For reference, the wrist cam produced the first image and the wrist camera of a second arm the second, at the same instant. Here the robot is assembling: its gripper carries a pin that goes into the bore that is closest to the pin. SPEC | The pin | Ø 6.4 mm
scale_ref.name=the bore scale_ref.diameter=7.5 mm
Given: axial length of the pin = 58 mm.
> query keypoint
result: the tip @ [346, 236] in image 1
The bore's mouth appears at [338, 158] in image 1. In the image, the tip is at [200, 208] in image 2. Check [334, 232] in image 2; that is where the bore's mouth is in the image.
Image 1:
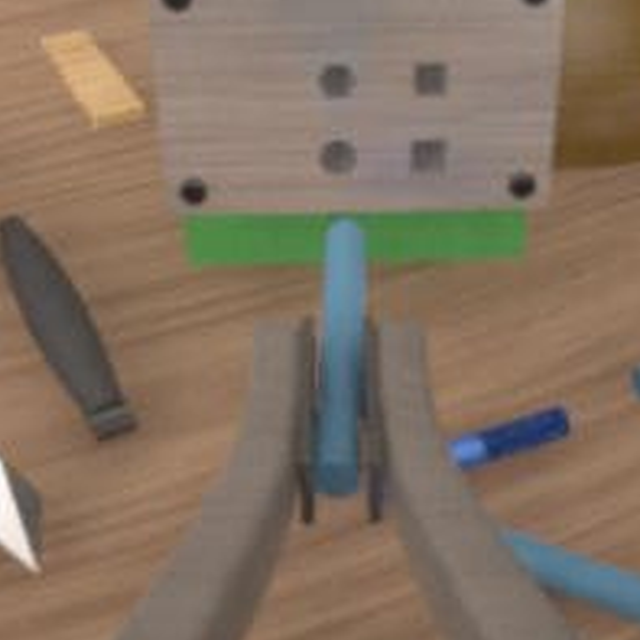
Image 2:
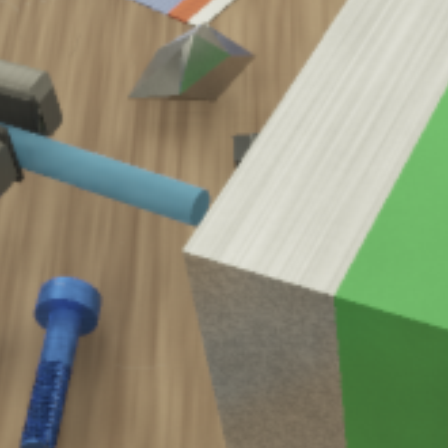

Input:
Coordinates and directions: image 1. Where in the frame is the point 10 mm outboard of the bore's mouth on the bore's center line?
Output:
[339, 185]
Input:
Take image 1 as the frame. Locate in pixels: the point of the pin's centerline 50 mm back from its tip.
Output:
[338, 439]
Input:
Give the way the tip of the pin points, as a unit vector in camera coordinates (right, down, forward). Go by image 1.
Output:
[0.03, -0.45, 0.89]
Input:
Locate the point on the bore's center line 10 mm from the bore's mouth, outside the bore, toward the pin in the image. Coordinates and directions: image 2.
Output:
[277, 216]
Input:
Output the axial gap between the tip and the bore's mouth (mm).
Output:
23.7 mm
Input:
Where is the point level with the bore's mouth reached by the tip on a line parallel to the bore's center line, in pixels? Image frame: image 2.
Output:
[332, 245]
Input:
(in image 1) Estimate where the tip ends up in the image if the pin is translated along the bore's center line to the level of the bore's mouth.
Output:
[344, 167]
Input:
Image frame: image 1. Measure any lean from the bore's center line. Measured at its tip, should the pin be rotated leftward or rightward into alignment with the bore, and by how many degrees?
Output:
Leftward, 2°
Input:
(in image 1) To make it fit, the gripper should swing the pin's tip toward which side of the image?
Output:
Left
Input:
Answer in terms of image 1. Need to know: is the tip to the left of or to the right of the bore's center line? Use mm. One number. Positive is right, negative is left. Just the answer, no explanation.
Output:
1.0
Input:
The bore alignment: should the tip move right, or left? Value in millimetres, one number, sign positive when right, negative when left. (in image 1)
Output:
-1.0
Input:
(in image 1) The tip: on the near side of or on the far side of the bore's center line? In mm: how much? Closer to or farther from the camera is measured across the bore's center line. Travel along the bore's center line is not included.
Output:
Far side, 2.0 mm
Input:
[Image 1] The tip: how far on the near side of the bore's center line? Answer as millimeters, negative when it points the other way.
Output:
-2.0
